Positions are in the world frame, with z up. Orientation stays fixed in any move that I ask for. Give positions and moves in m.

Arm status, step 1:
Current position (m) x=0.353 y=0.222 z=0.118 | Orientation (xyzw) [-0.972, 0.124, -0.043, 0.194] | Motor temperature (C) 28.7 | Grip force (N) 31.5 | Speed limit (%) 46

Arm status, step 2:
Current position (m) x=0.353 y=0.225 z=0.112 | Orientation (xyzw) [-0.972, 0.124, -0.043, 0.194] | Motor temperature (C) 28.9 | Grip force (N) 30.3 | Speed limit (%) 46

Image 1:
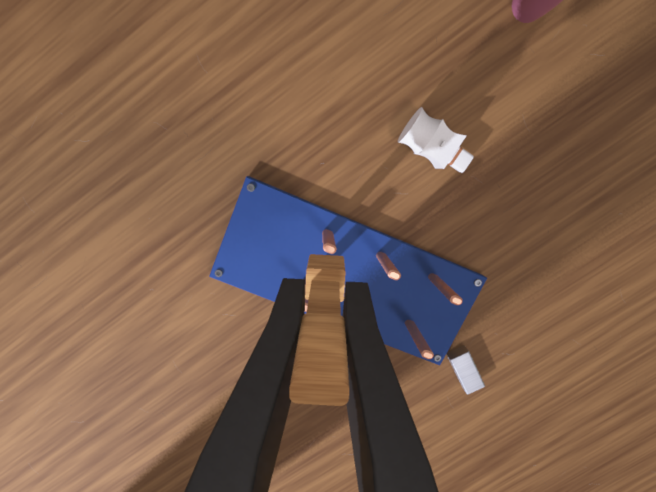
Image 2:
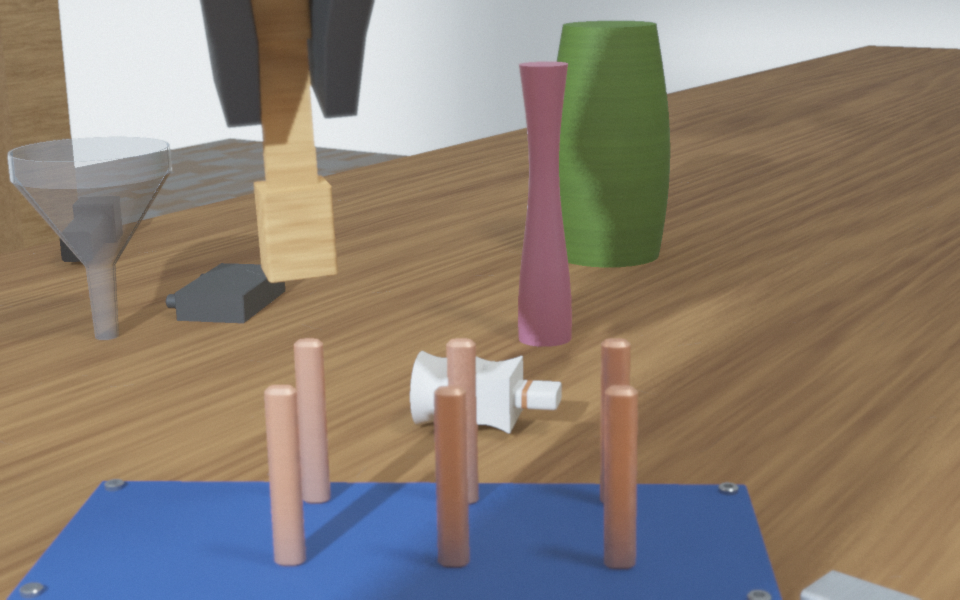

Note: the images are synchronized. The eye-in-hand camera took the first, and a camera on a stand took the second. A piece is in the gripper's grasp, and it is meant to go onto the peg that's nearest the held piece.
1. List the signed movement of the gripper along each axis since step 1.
x=0.000 y=0.003 z=-0.006

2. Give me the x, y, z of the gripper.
x=0.353 y=0.225 z=0.112
